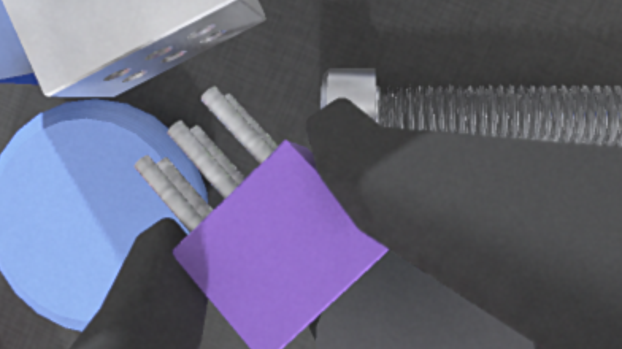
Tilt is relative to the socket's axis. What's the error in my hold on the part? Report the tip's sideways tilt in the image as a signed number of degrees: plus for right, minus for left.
-16°

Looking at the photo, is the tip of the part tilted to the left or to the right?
To the left.

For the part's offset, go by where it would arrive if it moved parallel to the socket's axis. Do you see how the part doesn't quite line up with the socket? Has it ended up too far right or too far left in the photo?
It's ended up too far left.

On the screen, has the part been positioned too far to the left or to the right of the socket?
It has been positioned too far to the left.

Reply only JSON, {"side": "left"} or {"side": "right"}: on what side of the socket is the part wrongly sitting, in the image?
{"side": "left"}

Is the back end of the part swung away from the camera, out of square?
No
